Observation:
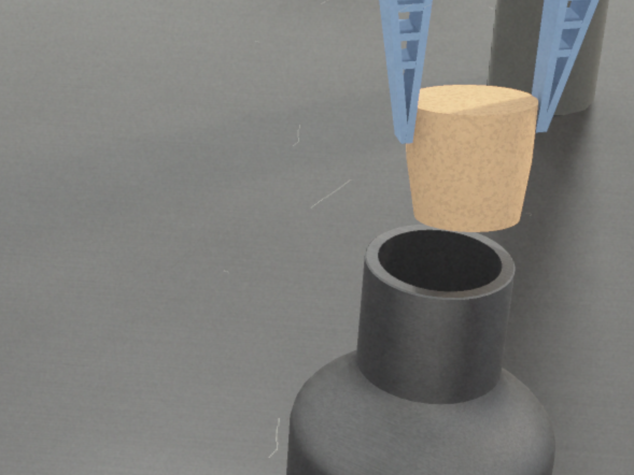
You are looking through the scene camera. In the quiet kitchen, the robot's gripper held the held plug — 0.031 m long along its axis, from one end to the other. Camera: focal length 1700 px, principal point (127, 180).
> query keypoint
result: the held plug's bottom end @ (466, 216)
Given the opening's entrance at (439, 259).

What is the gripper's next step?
Tilt the held plug's upper end 4.1° right and 11.0° closer to the camera, pivoting on its bottom. Shift the held plug 5.7 mm left and 5.8 mm closer to the camera. Then slide it straight in.
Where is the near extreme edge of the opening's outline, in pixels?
(435, 290)
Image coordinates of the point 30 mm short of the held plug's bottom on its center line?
(470, 104)
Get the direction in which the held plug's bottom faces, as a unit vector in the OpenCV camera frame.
[0.02, 0.96, 0.28]
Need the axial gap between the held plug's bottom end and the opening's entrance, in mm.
10.7 mm
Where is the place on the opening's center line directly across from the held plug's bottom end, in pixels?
(443, 224)
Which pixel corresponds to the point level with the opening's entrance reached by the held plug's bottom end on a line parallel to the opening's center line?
(462, 251)
